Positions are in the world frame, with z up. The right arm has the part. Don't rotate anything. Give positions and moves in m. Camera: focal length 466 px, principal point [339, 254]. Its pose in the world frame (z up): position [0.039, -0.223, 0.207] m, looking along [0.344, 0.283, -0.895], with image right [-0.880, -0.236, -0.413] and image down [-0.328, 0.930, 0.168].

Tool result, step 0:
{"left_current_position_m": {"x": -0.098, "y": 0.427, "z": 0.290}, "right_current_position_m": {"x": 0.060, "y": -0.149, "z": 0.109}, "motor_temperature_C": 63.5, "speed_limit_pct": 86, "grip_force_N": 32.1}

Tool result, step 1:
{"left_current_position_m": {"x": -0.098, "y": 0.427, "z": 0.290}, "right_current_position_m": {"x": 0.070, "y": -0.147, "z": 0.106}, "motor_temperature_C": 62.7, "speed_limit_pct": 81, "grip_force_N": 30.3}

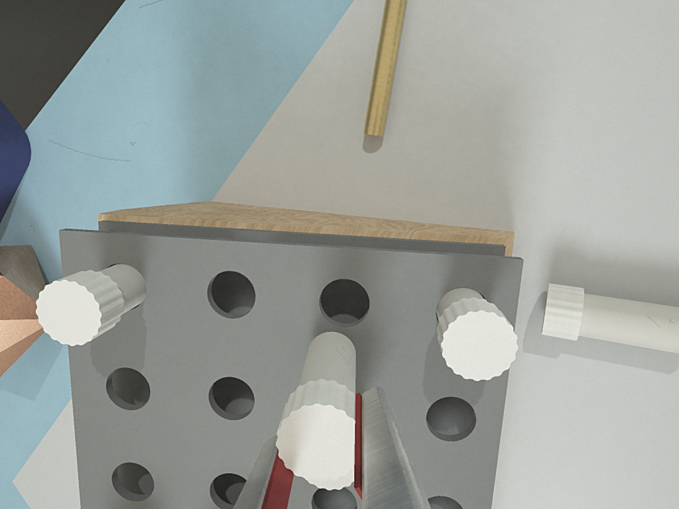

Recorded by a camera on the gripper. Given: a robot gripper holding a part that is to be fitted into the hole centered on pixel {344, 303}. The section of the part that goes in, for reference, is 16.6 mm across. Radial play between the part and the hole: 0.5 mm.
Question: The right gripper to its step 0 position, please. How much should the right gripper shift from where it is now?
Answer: {"x": -0.010, "y": -0.002, "z": 0.003}
